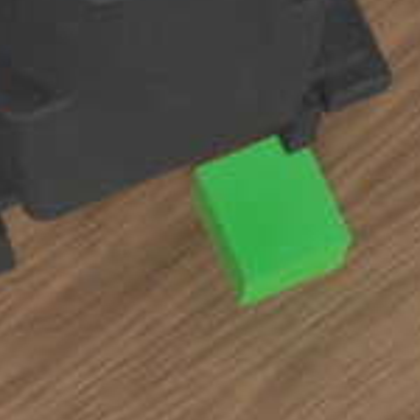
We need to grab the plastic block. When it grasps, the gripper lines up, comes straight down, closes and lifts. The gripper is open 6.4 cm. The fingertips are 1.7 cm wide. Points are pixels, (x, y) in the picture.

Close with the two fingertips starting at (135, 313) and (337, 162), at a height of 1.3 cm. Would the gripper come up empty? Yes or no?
No
